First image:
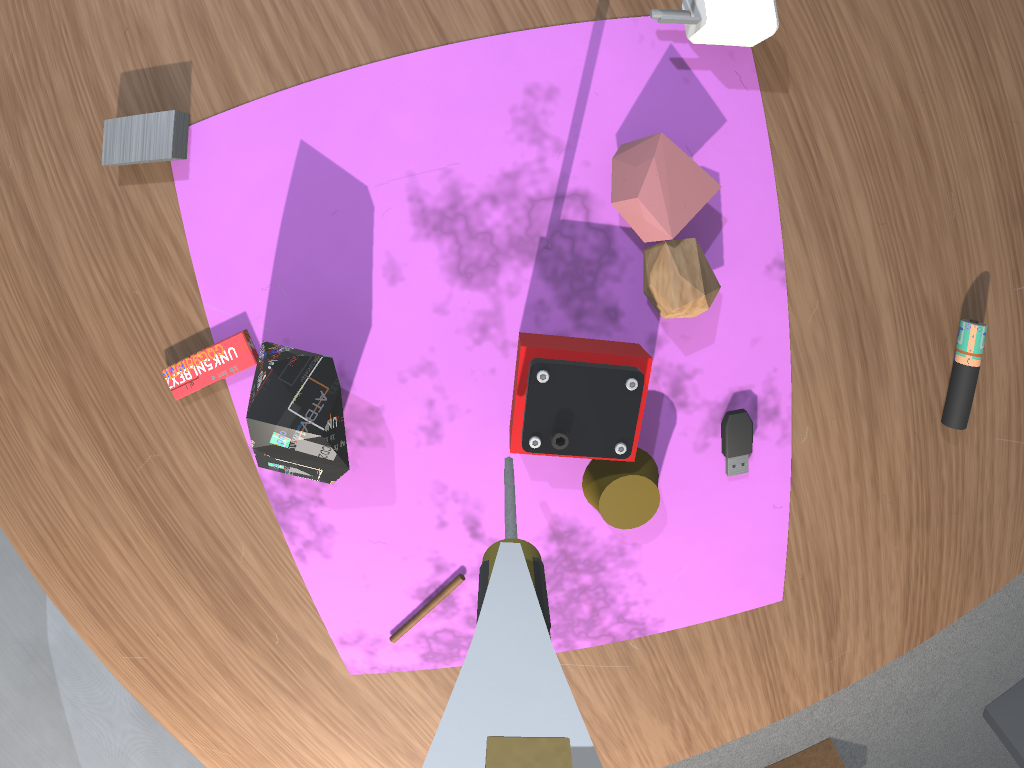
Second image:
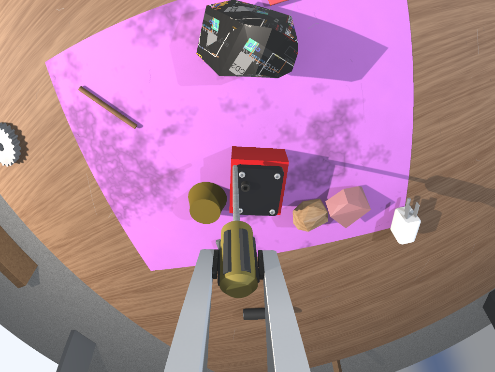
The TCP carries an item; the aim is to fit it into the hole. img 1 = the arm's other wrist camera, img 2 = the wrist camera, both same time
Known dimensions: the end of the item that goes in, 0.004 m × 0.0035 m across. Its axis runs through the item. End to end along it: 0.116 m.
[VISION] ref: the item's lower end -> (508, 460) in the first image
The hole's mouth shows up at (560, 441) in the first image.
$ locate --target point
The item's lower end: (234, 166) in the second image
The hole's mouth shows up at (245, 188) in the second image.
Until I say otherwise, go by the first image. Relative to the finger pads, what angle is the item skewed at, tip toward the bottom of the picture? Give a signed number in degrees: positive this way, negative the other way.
2.1

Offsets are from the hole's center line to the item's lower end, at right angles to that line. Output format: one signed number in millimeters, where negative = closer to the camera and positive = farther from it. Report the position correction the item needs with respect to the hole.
-4.8

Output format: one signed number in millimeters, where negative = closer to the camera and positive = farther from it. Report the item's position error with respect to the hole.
4.8

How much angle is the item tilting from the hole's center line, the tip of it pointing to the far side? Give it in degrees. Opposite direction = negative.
2.0

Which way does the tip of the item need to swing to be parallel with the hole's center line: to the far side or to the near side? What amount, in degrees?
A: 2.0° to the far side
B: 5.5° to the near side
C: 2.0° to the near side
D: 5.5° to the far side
C

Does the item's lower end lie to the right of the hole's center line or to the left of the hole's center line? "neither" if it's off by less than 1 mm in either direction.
Left

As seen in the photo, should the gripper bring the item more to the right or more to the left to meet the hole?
It should bring it more to the right.

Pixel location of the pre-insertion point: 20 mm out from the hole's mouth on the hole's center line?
(565, 462)

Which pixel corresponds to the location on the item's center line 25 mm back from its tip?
(509, 486)

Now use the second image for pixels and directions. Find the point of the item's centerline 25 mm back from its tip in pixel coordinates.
(235, 183)

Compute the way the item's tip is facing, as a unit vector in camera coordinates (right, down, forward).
[-0.05, -0.54, 0.84]

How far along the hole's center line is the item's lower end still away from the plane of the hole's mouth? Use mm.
1.8 mm

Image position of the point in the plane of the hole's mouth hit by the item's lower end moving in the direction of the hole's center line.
(235, 165)

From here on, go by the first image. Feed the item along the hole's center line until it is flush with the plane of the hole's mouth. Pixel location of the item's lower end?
(508, 458)

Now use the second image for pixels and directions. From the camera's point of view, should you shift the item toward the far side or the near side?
The far side

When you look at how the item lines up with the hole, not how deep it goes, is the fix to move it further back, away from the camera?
Yes
